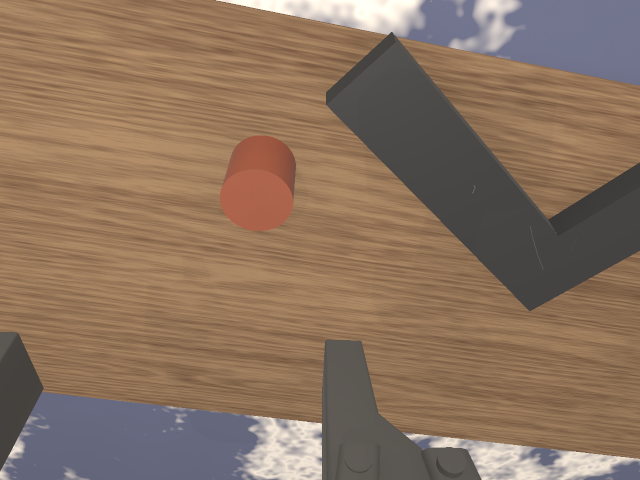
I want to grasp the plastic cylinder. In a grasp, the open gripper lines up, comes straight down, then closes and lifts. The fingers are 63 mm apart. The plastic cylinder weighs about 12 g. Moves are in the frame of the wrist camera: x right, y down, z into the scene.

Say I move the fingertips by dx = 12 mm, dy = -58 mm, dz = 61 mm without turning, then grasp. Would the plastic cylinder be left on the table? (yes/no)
yes

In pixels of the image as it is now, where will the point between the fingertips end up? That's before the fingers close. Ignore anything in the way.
(263, 147)
